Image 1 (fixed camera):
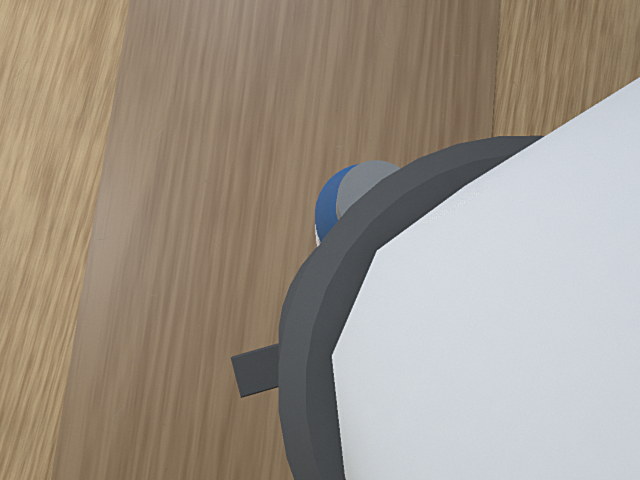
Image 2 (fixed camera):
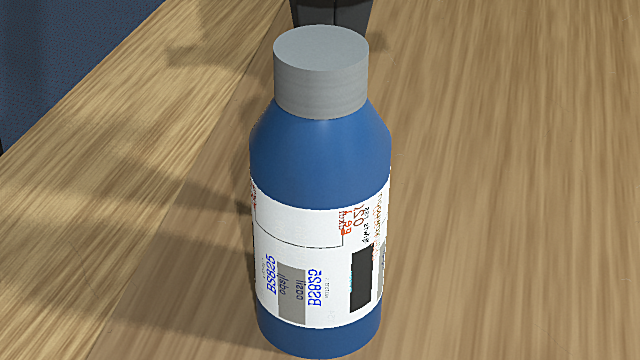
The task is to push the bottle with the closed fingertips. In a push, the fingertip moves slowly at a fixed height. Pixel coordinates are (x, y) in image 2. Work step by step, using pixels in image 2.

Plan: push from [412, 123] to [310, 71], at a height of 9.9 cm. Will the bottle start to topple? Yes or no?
Center of mass: [319, 210]
The push is 9.9 cm up, and the edge of the base is 2.2 cm past the center of mass.
Tipping takes table friction over about 0.2, and most tables have more.
Answer: Yes
